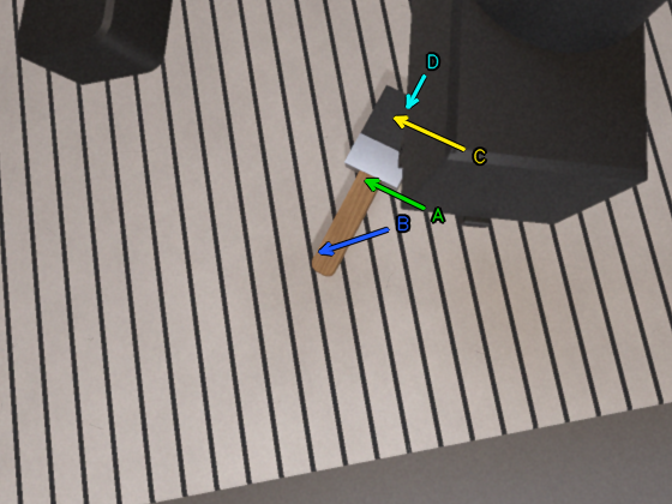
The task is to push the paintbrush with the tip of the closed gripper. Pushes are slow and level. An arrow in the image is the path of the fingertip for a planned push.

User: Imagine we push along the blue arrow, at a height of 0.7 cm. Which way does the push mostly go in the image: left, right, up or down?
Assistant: left

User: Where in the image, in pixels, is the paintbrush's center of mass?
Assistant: [374, 169]

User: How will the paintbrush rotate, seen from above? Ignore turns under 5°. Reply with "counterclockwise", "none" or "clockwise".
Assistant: clockwise
